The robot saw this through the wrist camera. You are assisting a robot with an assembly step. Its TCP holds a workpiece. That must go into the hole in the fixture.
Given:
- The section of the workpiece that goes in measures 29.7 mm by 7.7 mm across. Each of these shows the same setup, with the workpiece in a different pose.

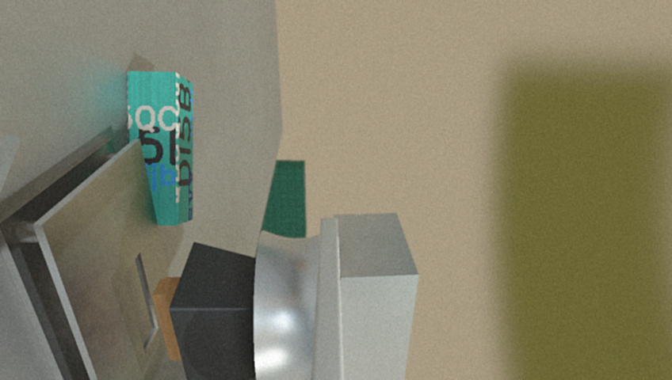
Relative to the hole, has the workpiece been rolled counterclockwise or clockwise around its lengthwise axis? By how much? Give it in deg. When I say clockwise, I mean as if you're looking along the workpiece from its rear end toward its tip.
counterclockwise, 2°
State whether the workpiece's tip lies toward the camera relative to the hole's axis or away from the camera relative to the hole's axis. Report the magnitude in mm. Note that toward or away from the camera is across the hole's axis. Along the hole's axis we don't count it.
toward, 2.1 mm
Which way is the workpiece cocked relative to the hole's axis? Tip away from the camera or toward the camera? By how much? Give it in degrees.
toward, 2°
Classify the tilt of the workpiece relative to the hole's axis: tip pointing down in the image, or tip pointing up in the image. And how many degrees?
down, 3°
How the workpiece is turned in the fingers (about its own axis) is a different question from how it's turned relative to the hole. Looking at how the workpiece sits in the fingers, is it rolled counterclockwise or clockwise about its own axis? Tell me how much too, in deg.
counterclockwise, 2°
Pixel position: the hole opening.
(142, 304)
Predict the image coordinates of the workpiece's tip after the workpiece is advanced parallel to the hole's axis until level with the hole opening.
(138, 320)

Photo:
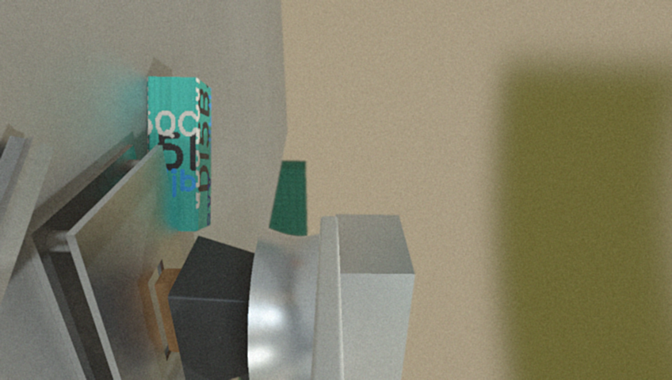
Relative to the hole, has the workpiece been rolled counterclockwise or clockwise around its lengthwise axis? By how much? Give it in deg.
0°
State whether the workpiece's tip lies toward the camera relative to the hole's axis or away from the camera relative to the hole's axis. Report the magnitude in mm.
0.0 mm
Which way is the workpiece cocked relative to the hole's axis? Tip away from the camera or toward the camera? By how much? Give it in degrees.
0°
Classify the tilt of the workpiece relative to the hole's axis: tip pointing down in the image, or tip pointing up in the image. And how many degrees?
0°
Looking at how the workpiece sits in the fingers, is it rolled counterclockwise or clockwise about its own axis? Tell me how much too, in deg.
0°
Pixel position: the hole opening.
(164, 311)
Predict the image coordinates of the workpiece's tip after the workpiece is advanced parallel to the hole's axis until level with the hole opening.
(164, 311)

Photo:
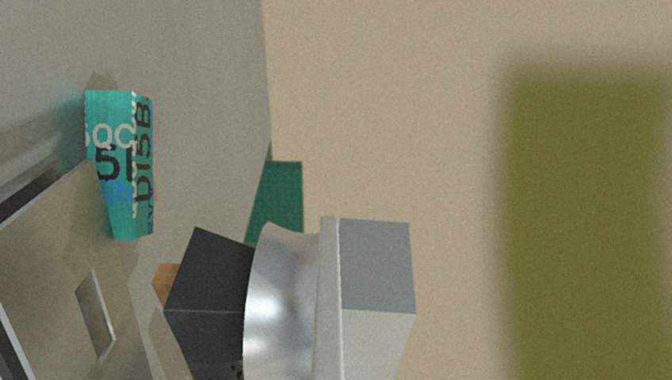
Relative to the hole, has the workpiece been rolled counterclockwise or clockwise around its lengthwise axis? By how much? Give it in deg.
counterclockwise, 17°
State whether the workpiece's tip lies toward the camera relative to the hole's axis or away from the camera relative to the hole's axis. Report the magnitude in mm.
toward, 6.5 mm
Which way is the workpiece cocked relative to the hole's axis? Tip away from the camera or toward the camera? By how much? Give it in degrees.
0°
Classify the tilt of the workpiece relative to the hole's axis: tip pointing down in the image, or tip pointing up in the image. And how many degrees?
up, 4°
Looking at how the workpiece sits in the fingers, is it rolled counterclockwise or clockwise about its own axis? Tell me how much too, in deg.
counterclockwise, 17°
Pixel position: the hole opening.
(97, 318)
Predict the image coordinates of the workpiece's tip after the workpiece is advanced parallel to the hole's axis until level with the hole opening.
(90, 297)

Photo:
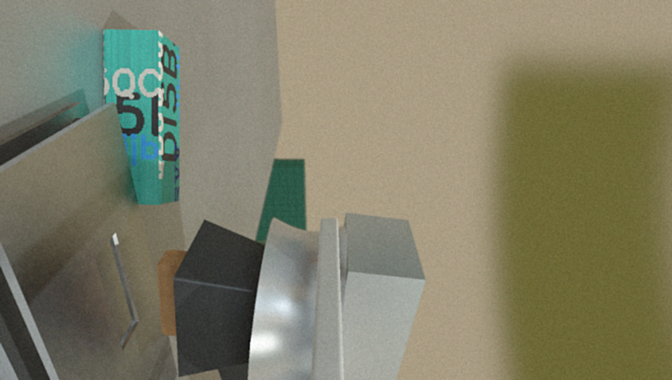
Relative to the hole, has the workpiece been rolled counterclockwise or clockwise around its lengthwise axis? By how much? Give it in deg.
0°
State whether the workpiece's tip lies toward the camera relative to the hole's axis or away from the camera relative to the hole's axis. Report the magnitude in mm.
away, 14.3 mm
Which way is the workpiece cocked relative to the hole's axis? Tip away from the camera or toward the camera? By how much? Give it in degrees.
toward, 4°
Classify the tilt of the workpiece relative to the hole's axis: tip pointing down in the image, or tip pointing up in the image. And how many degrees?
up, 5°
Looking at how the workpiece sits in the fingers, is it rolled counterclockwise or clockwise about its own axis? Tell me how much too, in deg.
0°
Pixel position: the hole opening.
(119, 293)
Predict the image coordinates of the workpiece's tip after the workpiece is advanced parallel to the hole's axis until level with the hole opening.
(140, 292)

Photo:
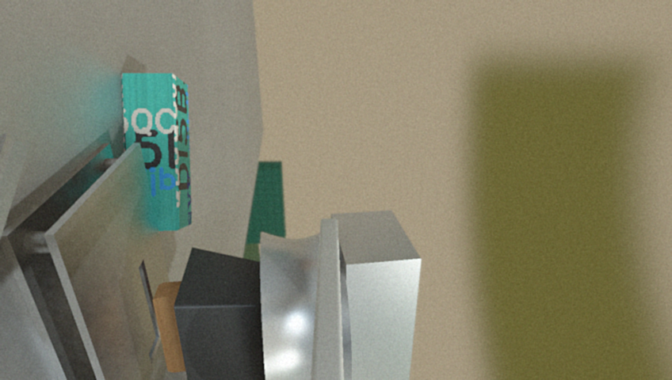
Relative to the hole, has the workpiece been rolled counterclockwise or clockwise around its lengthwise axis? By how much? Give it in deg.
clockwise, 4°
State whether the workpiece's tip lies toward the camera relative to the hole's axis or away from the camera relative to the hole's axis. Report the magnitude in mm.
toward, 2.4 mm
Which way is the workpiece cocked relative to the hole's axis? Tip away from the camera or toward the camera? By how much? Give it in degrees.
toward, 3°
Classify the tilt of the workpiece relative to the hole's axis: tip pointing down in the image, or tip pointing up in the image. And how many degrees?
down, 3°
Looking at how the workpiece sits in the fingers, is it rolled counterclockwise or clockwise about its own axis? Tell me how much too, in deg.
clockwise, 4°
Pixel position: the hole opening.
(147, 312)
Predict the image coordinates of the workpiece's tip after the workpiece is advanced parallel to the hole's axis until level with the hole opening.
(143, 329)

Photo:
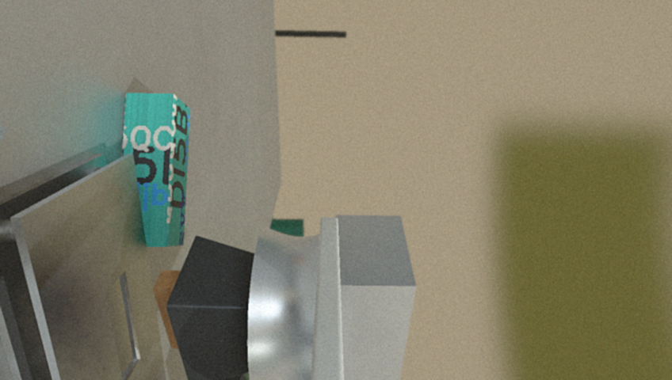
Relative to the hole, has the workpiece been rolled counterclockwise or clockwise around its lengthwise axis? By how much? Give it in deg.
counterclockwise, 14°
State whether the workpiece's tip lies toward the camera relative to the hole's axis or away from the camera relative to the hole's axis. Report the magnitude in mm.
away, 7.1 mm
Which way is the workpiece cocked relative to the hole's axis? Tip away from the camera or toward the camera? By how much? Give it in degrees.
0°
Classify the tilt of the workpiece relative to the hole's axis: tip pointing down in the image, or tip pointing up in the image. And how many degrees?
0°
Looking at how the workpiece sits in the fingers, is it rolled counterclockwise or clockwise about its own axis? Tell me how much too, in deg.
counterclockwise, 6°
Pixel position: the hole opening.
(124, 328)
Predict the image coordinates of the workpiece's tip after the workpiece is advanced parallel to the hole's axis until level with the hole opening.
(137, 310)

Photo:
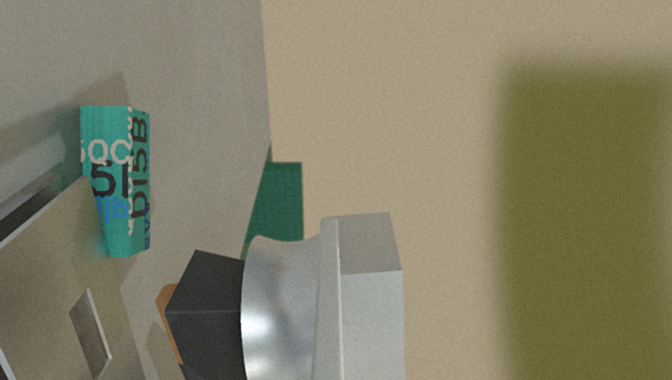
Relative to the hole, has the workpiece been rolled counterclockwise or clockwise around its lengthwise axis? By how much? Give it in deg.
0°
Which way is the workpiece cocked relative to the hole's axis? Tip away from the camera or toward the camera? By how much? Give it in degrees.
away, 5°
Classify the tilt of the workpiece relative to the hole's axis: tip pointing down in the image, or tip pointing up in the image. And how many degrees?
down, 4°
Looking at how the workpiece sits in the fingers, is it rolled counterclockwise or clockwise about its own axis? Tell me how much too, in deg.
0°
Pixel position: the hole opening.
(92, 337)
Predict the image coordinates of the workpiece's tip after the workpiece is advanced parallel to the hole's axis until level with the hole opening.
(93, 325)

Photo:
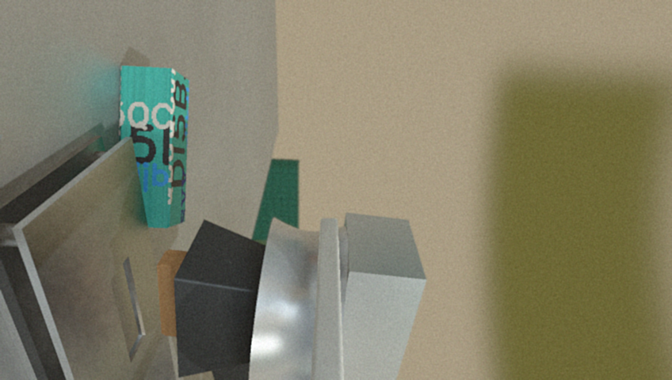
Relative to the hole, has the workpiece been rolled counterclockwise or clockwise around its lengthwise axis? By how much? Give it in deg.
0°
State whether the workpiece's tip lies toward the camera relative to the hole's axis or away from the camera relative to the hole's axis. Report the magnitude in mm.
away, 0.3 mm
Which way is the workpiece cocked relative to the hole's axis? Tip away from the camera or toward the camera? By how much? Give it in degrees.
toward, 3°
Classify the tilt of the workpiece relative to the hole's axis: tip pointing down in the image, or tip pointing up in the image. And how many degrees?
up, 4°
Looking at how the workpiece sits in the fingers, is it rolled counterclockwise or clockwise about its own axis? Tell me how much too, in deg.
0°
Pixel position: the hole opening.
(129, 310)
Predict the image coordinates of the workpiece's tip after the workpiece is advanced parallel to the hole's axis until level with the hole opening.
(133, 292)
